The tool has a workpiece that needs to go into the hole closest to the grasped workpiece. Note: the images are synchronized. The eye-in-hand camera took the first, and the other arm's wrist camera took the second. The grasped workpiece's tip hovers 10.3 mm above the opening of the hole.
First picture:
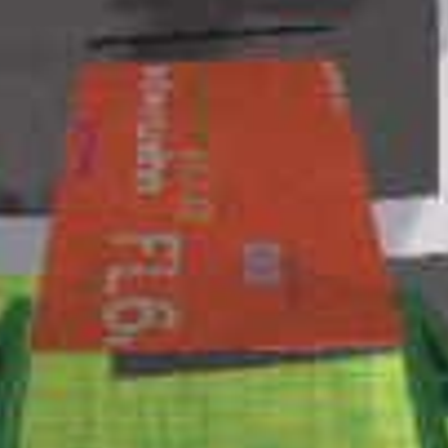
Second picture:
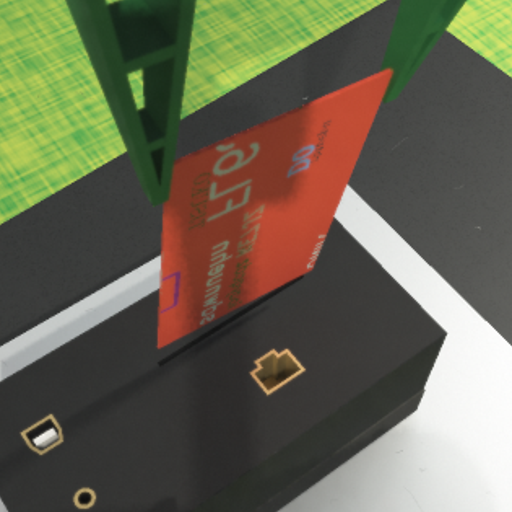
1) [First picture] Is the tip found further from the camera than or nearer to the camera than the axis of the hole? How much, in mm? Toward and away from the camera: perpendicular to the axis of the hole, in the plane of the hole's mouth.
2.6 mm further
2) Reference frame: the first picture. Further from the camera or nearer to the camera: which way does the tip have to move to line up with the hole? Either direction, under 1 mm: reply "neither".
nearer
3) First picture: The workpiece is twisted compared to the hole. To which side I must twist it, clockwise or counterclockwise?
Counterclockwise
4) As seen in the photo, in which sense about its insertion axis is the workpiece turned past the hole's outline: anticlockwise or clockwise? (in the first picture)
clockwise
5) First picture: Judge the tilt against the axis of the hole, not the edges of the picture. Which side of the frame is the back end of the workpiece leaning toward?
Right
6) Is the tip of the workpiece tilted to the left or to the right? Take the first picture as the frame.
The tip is tilted to the left.
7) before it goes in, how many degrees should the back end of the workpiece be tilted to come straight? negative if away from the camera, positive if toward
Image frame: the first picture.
+8°
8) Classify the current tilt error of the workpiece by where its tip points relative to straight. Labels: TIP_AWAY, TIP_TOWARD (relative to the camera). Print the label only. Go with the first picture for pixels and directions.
TIP_TOWARD
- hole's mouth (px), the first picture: [208, 35]
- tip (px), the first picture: [207, 63]
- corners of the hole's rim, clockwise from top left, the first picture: [88, 39], [330, 23], [331, 31], [89, 46]
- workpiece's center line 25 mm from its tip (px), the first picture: [209, 126]
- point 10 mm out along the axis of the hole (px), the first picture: [206, 50]
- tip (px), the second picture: [237, 306]
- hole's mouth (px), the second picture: [233, 318]
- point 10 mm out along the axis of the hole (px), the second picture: [232, 301]
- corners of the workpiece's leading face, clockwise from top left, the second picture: [161, 344], [306, 269], [308, 271], [163, 346]
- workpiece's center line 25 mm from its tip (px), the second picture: [247, 265]
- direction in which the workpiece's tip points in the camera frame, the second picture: [-0.14, 0.39, 0.91]
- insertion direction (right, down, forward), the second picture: [-0.01, 0.48, 0.88]
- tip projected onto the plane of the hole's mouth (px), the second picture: [238, 324]
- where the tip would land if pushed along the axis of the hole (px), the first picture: [209, 47]
